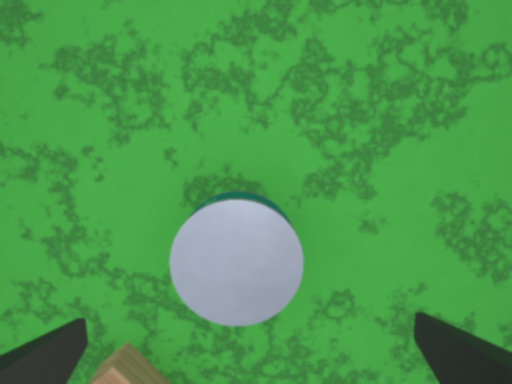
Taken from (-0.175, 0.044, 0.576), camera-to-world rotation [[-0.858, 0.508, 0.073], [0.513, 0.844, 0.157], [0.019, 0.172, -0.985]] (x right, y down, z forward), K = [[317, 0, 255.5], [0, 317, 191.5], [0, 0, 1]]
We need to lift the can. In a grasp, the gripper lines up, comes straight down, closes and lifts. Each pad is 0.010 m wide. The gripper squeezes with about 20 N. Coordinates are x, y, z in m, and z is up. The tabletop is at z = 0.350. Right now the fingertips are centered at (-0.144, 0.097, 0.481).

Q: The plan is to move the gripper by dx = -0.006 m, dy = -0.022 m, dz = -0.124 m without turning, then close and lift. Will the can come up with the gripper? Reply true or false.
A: false
